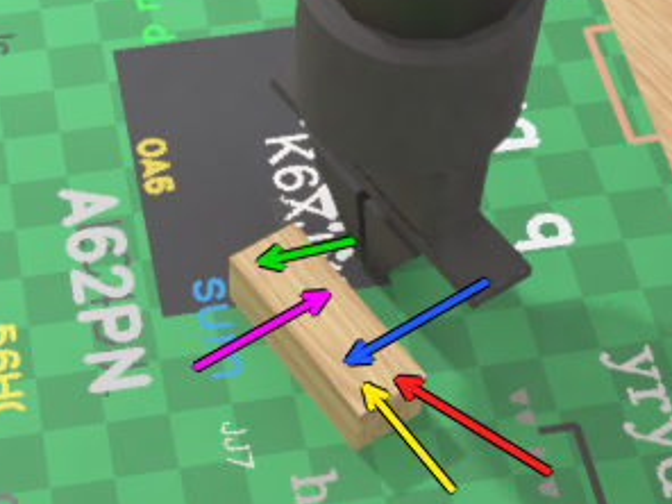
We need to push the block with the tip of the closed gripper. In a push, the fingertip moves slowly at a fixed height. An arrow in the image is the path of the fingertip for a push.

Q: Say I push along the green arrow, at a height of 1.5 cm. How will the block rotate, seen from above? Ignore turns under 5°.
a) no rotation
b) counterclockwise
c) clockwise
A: b
